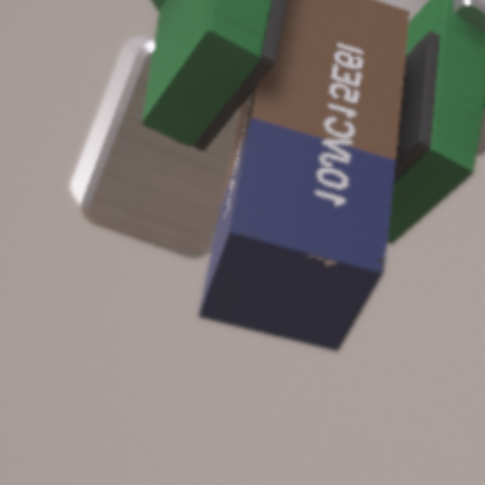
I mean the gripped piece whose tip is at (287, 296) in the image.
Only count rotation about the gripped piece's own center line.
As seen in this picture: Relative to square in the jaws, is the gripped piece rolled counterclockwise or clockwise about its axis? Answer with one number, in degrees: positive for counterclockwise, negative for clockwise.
+14.6
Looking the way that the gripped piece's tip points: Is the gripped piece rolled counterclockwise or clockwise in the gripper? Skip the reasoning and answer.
Clockwise
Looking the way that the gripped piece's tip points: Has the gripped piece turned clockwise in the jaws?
Yes
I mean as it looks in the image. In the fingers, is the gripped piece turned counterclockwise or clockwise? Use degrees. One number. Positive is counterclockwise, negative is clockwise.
+14.6
